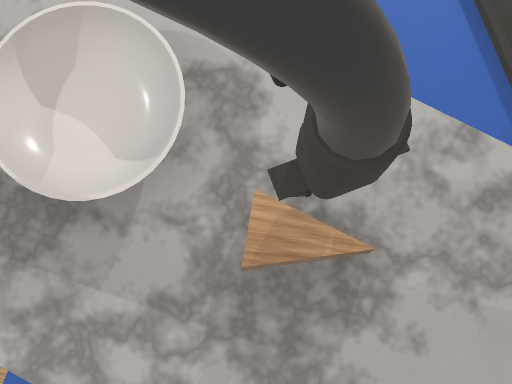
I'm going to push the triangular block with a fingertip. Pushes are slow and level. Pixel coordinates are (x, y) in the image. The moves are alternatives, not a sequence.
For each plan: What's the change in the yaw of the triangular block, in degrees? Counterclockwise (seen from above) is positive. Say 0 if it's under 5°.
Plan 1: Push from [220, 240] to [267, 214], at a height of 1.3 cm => -27
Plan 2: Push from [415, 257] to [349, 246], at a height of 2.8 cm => 0
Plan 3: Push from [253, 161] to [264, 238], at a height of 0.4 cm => 32
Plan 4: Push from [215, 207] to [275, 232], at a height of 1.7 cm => 0
